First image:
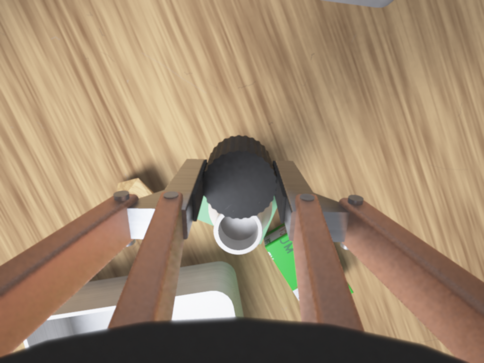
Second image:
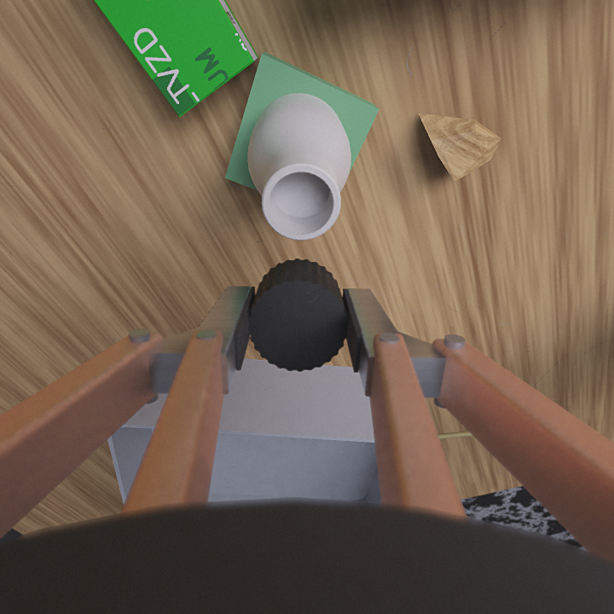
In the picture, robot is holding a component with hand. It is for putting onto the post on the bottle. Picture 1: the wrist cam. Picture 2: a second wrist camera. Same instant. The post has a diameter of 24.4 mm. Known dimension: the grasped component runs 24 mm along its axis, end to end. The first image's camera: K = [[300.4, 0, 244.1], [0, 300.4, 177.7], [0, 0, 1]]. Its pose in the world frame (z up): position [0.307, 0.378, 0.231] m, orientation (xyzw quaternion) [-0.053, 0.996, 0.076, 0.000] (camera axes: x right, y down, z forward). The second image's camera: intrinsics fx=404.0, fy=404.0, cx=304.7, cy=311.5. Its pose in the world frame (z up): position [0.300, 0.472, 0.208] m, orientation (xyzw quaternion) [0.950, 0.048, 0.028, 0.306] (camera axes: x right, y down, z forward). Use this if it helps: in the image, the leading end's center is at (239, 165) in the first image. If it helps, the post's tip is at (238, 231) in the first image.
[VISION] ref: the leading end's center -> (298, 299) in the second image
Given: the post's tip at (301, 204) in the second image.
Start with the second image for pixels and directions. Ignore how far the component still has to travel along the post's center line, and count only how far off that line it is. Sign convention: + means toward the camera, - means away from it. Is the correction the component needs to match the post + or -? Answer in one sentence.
The correction is +.
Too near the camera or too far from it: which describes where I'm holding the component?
Too far from it.
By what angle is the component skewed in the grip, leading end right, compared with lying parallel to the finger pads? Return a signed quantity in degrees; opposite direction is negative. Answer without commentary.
0
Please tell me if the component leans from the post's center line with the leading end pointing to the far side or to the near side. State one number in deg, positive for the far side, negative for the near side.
+14
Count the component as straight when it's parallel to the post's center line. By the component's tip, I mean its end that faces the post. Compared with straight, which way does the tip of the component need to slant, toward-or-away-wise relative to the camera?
Toward the camera
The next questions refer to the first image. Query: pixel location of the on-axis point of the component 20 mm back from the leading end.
(239, 182)
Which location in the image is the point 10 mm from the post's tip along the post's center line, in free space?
(237, 238)
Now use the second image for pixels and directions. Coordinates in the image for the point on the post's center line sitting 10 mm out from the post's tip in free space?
(301, 217)
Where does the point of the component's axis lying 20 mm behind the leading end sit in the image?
(298, 323)
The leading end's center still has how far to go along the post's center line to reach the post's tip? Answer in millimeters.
3.6 mm
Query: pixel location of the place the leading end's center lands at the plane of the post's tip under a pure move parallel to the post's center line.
(298, 294)
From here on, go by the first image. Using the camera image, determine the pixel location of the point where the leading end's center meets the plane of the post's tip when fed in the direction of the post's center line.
(240, 165)
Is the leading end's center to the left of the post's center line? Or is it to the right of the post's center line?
right
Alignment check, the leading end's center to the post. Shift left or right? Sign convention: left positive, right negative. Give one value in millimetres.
+1.0
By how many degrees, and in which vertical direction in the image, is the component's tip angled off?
14° up
